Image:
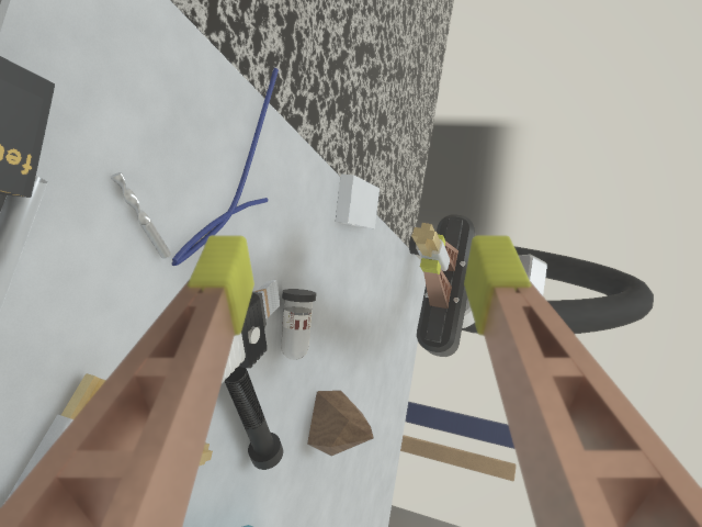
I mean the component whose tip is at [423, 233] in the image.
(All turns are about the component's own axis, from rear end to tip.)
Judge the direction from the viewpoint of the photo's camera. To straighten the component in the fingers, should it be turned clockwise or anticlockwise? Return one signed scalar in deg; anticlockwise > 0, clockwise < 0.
+6
